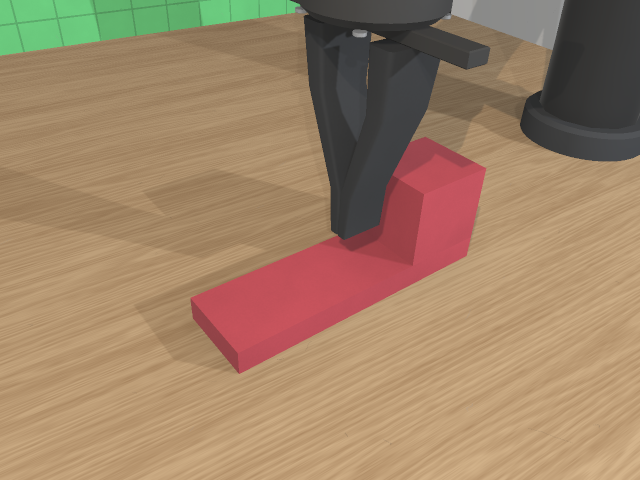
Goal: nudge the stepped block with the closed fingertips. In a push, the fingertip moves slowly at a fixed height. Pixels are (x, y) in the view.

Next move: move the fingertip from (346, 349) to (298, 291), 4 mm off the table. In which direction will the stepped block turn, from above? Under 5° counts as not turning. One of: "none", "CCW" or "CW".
CW
